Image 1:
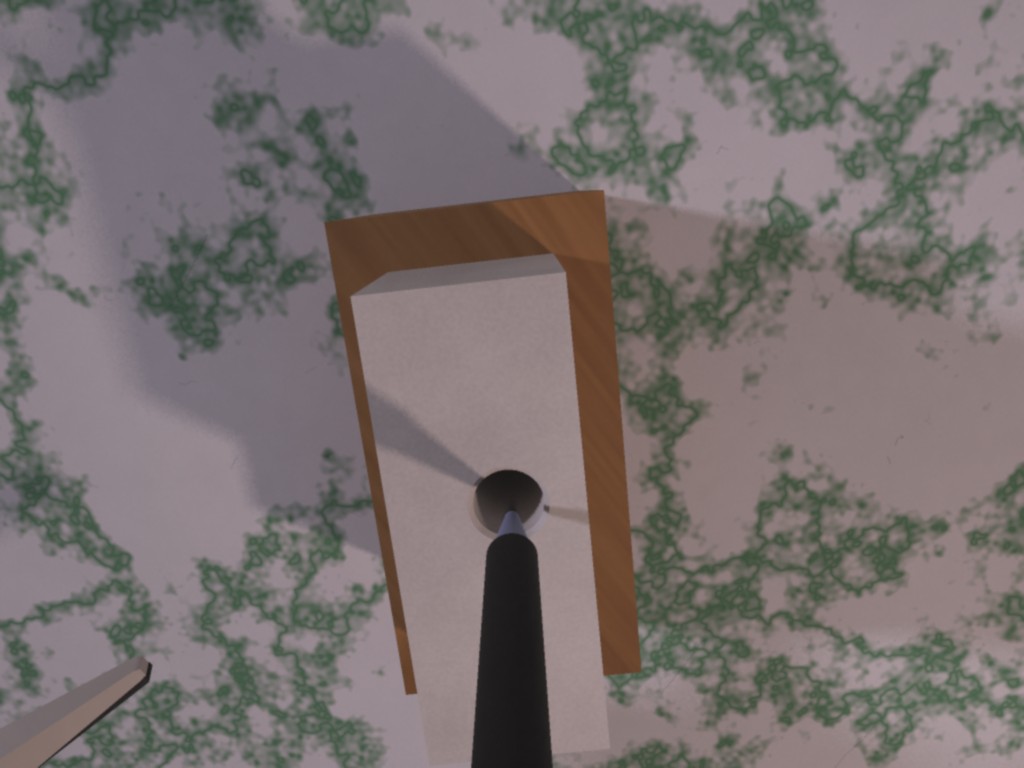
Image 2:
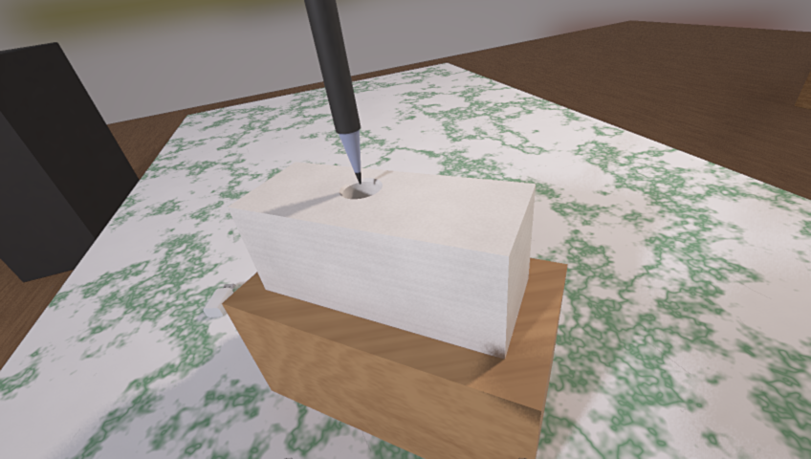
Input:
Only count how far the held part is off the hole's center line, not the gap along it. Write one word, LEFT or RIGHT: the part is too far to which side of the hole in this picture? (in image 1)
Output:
RIGHT
